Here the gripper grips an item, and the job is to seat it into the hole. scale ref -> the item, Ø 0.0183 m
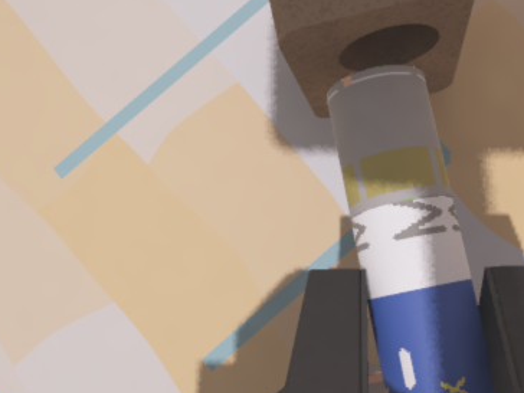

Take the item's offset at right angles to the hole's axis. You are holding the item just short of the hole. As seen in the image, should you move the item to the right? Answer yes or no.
Yes
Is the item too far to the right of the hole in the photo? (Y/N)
N
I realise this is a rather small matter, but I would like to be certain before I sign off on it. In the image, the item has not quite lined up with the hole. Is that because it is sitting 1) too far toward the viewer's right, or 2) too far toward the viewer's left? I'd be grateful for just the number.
2
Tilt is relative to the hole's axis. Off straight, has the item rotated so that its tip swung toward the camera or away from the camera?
Away from the camera
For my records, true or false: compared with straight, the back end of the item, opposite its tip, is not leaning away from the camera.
True
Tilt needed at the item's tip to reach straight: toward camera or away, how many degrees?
Toward, 2°
